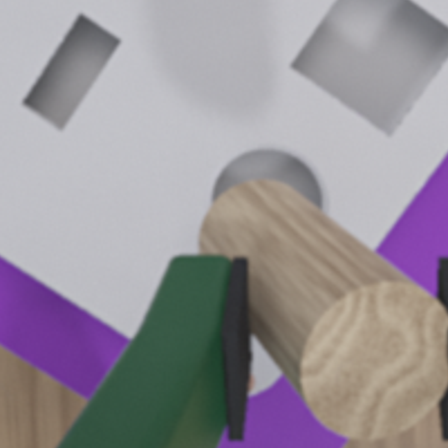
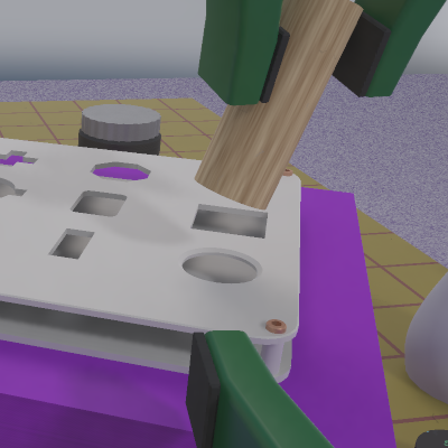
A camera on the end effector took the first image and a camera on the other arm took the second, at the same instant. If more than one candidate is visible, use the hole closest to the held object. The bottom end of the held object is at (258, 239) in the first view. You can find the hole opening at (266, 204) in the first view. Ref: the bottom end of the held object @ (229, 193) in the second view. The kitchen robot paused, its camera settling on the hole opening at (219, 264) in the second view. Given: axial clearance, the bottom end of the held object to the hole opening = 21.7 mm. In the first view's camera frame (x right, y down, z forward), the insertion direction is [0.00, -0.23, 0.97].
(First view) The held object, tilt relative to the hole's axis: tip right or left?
Left
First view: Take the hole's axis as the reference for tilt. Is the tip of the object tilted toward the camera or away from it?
away
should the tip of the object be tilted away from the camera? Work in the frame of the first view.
no
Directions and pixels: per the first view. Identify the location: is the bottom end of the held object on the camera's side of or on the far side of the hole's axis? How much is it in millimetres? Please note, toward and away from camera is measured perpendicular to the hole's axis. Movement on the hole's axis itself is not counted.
Far side, 0.1 mm
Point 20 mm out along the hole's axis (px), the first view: (259, 236)
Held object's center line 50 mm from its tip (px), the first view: (366, 347)
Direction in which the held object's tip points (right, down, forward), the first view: [-0.35, -0.22, 0.91]
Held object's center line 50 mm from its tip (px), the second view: (313, 14)
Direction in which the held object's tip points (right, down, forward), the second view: [-0.36, 0.88, 0.30]
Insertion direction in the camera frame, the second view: [-0.03, 0.90, 0.43]
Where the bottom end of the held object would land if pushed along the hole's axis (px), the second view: (220, 264)
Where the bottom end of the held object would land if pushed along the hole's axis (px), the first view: (266, 204)
